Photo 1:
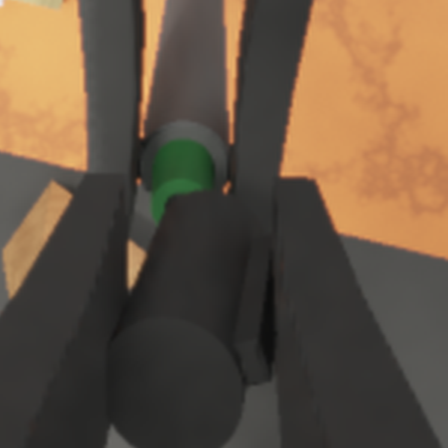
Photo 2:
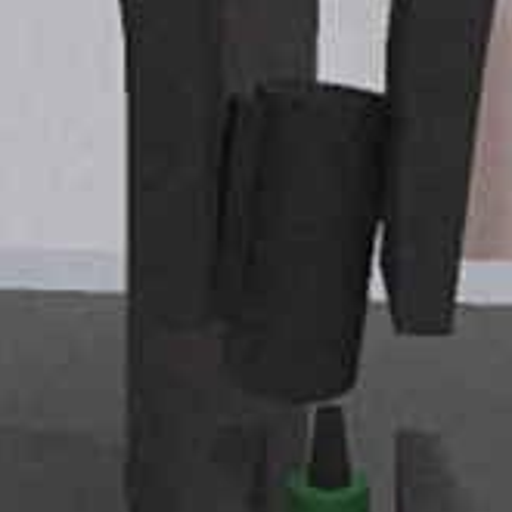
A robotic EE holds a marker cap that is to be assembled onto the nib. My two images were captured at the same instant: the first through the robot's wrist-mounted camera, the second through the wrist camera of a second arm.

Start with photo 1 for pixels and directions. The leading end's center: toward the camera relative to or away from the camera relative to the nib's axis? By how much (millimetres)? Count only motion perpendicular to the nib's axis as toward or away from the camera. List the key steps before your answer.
Photo 1: leading end at [211, 243], nib at [179, 238]
Photo 2: leading end at [288, 371], nib at [329, 409]
Let g be the gap along the axis, d the offset away from photo 1's camera, and s the offset to the right in photo 1
s ≈ 4.1 mm
In photo 1 it looks 0.2 mm out along the axis: 0.52 g + 0.85 d - 0.03 s = 0.2
In photo 2 it looks 3.6 mm out along the axis: 0.93 g + 0.36 d + 0.01 s = 3.6
Solving: g = 4.8 mm, d = -2.6 mm
Answer: Toward, 2.6 mm

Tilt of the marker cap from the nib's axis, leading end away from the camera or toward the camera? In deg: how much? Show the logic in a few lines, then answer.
Leading end at [211, 243]
20 mm back along its center line: [185, 336]
If it were straight, that would be at [210, 355]
The difference has a component of 16.0 px toward the camera
At about 9.03 px/mm, that's 16.0 / 9.03 = 1.8 mm
Its back end leans asin(1.8 / 20) = 5° that way, so its leading end points away from the camera
Answer: Away, 5°

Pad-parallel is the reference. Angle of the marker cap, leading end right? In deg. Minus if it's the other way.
6
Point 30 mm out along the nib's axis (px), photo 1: [167, 414]
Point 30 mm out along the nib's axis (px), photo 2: [329, 118]
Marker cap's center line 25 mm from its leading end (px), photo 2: [321, 128]
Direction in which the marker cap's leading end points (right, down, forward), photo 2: [-0.13, 0.99, 0.10]
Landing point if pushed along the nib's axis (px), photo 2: [288, 418]
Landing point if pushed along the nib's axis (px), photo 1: [211, 221]

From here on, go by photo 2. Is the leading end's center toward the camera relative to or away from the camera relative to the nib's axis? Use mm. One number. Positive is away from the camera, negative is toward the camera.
-2.4

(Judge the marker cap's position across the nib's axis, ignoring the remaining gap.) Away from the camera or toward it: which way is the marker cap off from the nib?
toward
